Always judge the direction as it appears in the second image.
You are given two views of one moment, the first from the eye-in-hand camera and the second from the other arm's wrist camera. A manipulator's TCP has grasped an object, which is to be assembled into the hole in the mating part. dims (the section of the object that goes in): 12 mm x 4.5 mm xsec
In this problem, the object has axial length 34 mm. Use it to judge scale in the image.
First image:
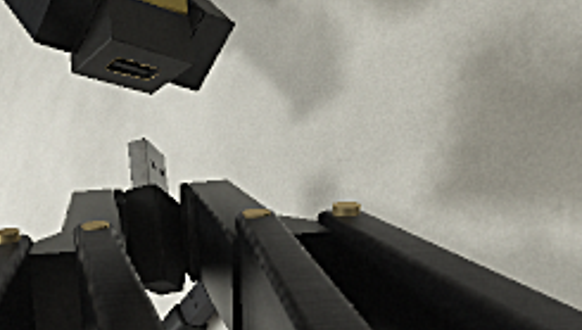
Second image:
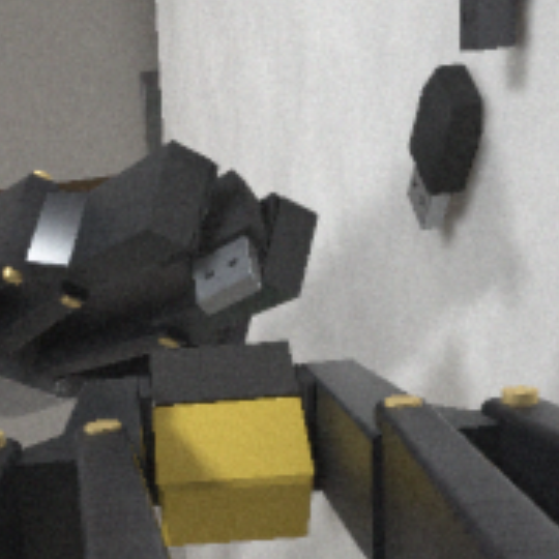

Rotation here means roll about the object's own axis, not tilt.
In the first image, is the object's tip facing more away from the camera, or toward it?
Away
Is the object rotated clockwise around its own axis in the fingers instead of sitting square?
Yes
